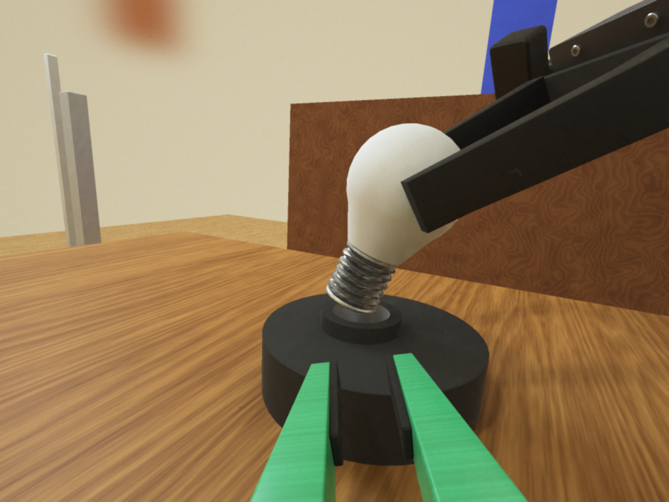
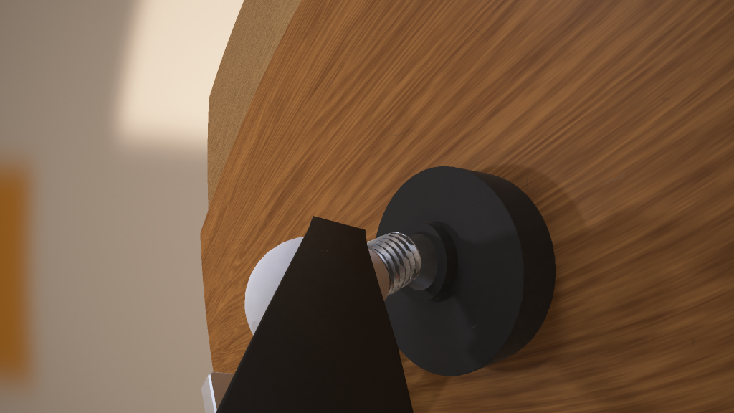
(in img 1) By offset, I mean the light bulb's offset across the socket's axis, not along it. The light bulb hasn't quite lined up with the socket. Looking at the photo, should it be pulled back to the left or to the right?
It should be pulled back to the right.
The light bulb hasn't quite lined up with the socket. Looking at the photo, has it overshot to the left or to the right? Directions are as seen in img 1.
It has overshot to the left.
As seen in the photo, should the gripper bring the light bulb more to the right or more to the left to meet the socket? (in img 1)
It should bring it more to the right.
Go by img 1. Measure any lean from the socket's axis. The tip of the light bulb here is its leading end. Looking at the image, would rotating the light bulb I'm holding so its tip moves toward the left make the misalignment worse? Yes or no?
Yes
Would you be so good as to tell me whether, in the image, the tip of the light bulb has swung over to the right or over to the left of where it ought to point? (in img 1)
It has swung 21° over to the left.
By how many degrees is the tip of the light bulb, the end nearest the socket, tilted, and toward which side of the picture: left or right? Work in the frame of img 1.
21° to the left
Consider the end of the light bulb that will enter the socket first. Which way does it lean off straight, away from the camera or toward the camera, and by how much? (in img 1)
Away from the camera, 3°
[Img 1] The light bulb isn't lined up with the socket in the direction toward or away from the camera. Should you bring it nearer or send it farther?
Farther
